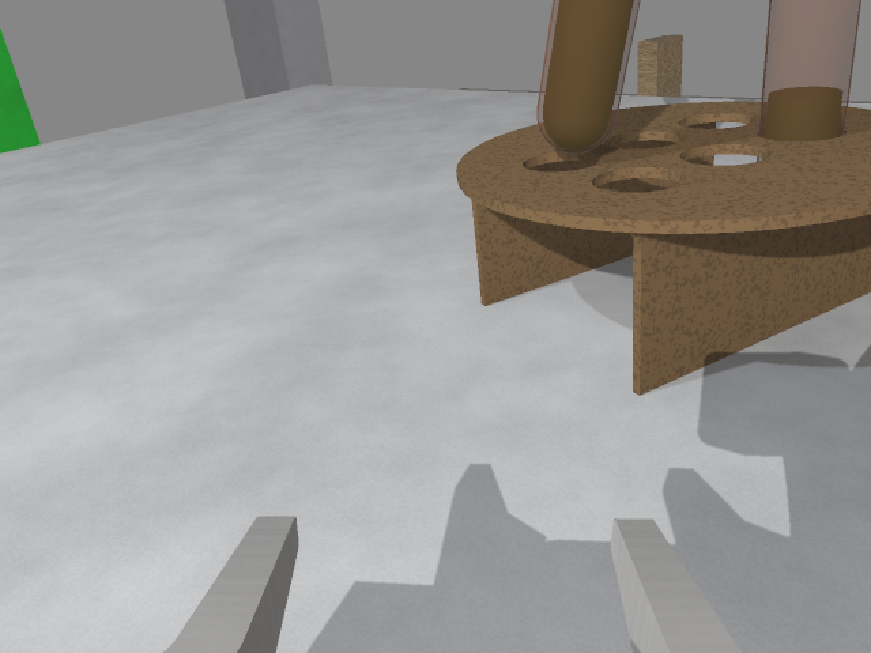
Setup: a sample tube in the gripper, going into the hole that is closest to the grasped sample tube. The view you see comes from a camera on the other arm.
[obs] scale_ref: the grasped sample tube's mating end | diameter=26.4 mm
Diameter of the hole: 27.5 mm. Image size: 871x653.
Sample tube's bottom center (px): (569, 151)
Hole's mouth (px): (562, 161)
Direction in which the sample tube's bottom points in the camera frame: [-0.09, 0.88, 0.48]
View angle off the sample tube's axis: 76°
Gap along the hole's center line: 3.2 mm
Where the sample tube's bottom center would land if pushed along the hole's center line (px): (570, 160)
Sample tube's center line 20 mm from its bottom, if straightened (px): (567, 90)
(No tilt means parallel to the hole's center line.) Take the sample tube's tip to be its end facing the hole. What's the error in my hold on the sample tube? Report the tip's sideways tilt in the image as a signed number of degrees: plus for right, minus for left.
-12°
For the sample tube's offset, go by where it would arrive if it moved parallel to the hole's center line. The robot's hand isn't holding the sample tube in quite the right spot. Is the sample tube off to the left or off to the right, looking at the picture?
It's off to the right.
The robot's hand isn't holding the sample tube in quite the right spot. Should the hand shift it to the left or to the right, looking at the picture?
It should shift it to the left.
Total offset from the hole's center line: 2.6 mm
